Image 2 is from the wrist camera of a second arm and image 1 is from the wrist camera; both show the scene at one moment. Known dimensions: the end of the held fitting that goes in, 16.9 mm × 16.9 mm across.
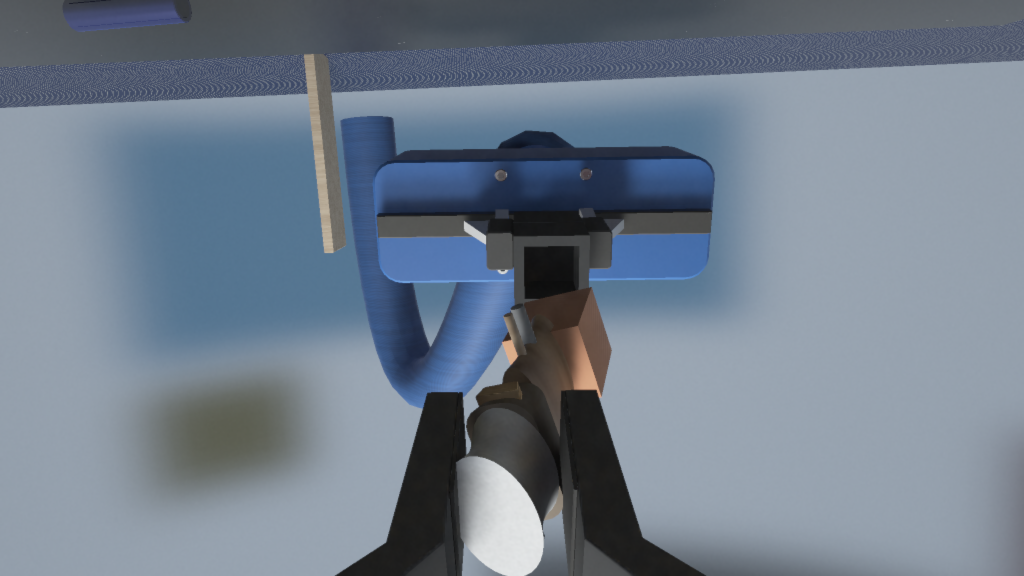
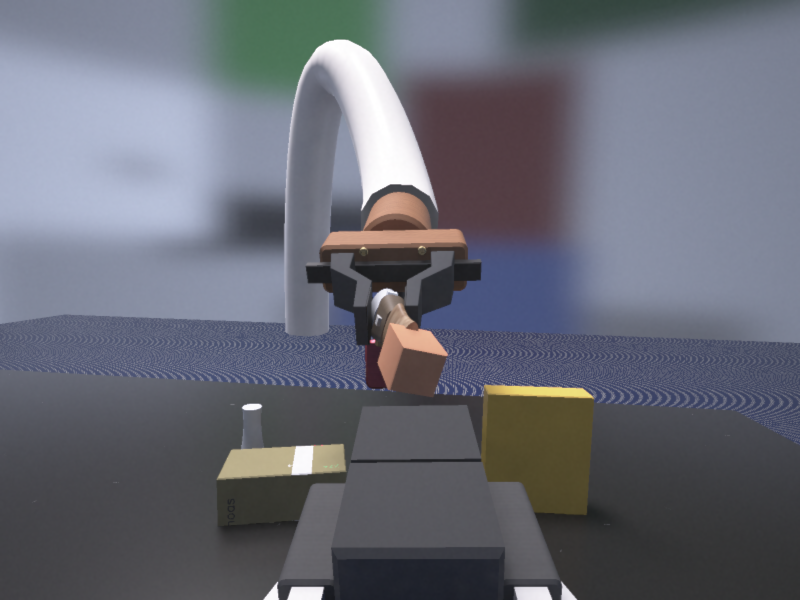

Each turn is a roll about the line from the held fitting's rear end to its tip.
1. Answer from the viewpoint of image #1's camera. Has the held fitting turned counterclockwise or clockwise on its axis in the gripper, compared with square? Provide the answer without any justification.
Counterclockwise
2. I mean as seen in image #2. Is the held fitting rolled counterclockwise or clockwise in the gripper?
Clockwise
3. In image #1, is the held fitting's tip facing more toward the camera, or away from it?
Away
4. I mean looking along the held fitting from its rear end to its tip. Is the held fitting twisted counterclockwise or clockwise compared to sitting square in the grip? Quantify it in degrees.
Counterclockwise, 19°
